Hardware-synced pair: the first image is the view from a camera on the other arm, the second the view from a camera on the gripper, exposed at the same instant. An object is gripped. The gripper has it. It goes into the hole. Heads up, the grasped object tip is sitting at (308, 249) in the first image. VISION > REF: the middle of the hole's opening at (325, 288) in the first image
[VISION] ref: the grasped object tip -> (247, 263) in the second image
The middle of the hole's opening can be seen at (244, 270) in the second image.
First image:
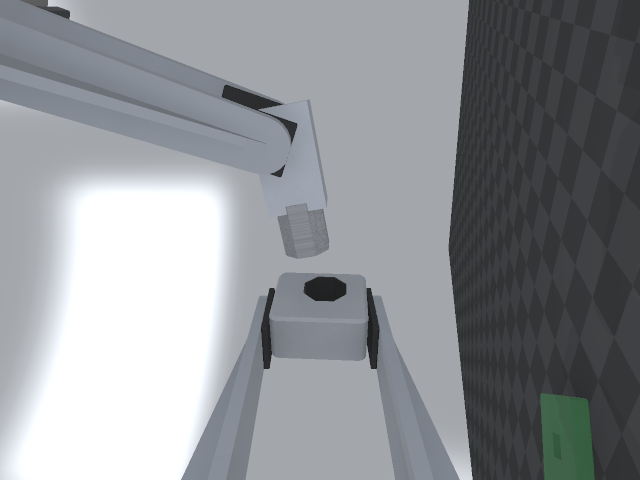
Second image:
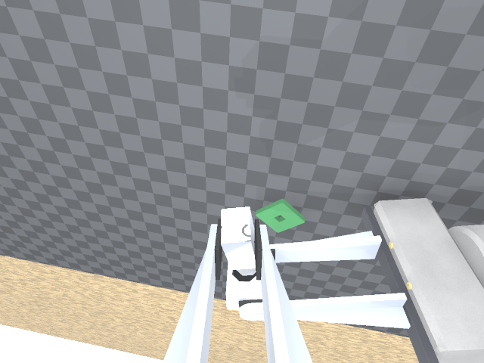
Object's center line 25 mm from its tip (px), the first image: (295, 188)
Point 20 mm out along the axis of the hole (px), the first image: (325, 246)
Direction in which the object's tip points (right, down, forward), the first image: [0.18, 0.93, 0.32]
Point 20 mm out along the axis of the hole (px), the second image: (245, 254)
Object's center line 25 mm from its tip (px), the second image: (242, 248)
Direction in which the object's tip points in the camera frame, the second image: [0.14, 0.59, 0.80]
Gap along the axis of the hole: 19.4 mm
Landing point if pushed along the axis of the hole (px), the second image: (247, 278)
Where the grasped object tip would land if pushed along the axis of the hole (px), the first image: (309, 290)
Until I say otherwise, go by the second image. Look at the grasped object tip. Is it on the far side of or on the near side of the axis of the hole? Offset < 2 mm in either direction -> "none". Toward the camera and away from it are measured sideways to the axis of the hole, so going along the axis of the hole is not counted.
Near side
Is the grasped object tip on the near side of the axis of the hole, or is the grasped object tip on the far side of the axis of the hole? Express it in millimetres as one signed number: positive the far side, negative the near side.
-6.7
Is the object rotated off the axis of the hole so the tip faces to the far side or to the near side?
Far side
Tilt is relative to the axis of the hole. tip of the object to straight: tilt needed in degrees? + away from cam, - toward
-11°
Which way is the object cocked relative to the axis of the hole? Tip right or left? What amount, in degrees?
Right, 8 degrees
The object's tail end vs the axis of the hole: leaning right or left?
Left
